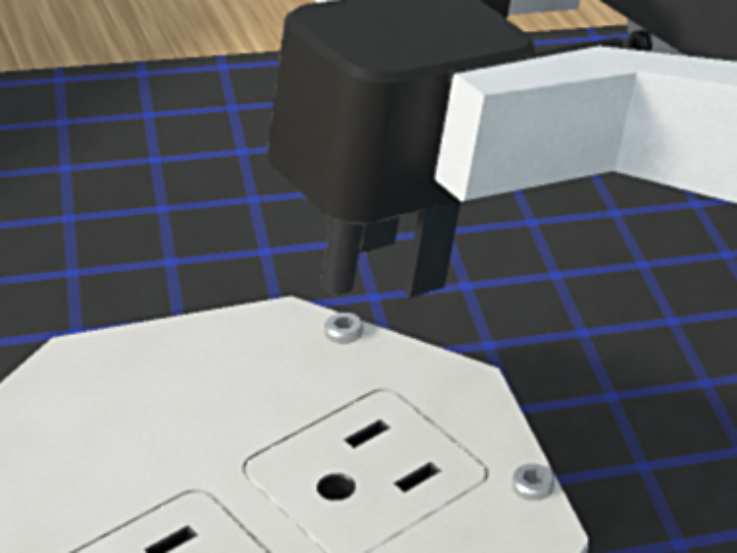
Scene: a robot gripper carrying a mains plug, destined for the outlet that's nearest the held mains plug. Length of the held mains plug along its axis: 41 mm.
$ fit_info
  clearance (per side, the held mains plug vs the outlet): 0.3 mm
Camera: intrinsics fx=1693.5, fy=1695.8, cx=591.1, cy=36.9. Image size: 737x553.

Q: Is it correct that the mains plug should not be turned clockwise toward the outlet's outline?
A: Yes
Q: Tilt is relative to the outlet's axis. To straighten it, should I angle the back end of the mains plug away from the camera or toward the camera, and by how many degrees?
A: Toward the camera, 4 degrees
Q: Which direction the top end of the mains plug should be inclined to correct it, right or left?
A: It should be inclined to the left.
